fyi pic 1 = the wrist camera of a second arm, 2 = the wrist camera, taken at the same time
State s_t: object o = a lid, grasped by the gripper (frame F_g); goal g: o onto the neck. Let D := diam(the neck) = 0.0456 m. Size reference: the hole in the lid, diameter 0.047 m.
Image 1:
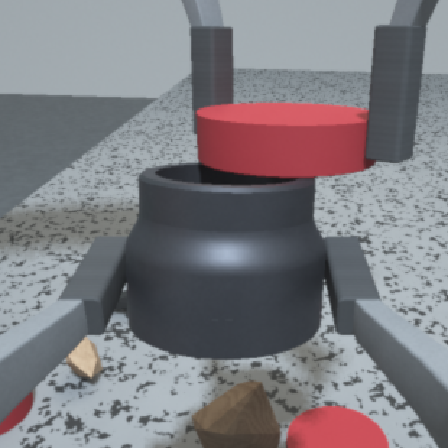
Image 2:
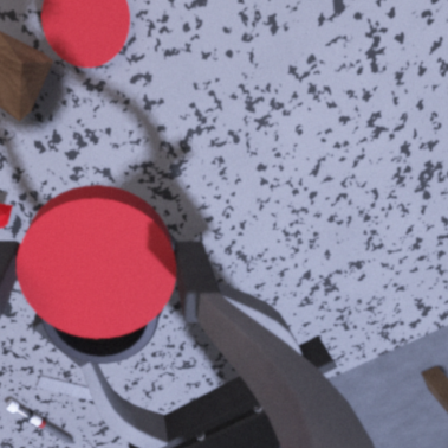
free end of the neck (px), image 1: [228, 173]
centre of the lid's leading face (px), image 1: [286, 157]
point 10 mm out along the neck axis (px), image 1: [228, 134]
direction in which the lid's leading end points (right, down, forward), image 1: [-0.01, 0.94, 0.35]
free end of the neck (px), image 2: [99, 315]
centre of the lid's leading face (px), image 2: [98, 255]
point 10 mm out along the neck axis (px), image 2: [96, 329]
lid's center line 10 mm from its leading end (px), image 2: [96, 269]
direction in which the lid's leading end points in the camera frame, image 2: [0.01, -0.47, 0.88]
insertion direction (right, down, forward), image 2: [0.04, -0.40, 0.92]
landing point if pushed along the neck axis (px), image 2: [99, 253]
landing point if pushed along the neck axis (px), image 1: [285, 165]
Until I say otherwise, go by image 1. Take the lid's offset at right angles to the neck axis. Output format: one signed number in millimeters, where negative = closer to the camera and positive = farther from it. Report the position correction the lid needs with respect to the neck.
-20
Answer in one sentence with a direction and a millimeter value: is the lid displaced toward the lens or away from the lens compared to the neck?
It is displaced 20 mm away from the lens.
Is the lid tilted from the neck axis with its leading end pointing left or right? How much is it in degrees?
right, 1°
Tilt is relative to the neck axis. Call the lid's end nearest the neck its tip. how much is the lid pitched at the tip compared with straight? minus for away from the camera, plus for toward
-5°
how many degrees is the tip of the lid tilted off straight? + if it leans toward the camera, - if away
-5°
